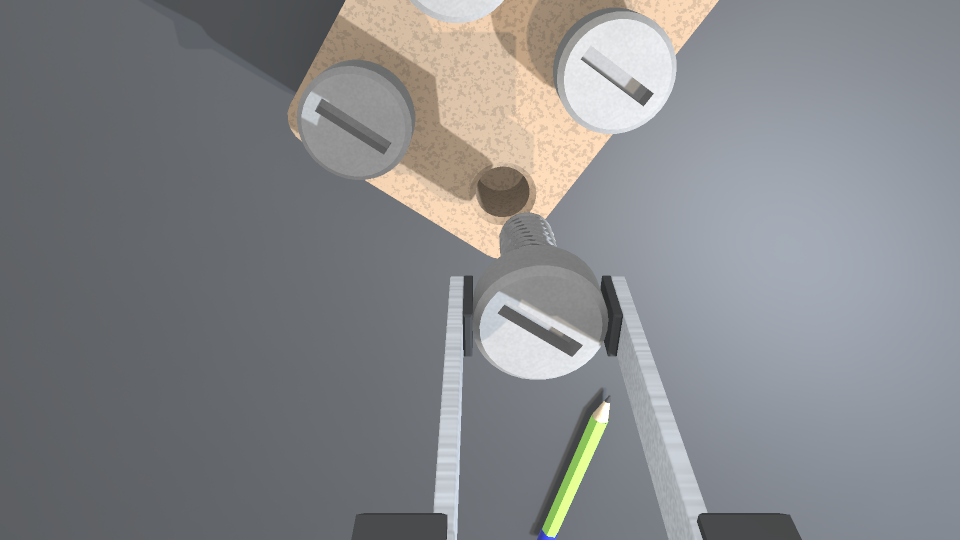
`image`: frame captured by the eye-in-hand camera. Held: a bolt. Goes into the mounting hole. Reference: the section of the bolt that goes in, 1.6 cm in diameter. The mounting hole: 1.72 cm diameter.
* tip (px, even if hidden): (526, 236)
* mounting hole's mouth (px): (502, 194)
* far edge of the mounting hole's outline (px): (506, 219)
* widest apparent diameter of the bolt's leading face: 50 px
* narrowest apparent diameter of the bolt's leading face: 45 px
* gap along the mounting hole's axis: 19.9 mm
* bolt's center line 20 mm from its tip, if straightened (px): (531, 268)
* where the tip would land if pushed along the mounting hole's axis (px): (522, 210)

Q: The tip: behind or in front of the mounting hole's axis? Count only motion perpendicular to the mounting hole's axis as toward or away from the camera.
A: behind

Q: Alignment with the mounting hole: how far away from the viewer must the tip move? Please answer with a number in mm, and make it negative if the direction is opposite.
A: -6.1
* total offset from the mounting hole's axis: 8.2 mm
